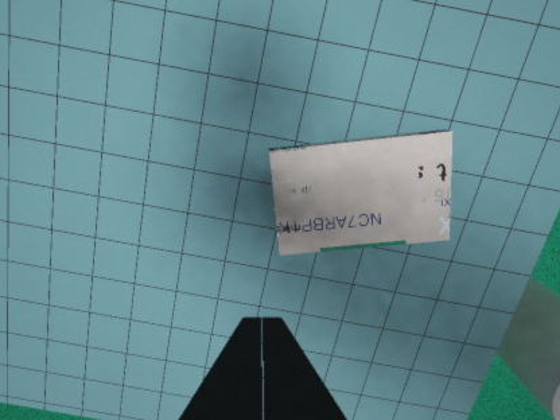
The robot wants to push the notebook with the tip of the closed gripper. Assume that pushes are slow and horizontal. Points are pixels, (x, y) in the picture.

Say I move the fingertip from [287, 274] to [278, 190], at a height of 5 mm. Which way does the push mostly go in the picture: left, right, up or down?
up

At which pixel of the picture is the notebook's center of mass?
[359, 194]

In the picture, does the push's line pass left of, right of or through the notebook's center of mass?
Left of it

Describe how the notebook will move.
It slides, and turns clockwise by about 30° (seen from above).
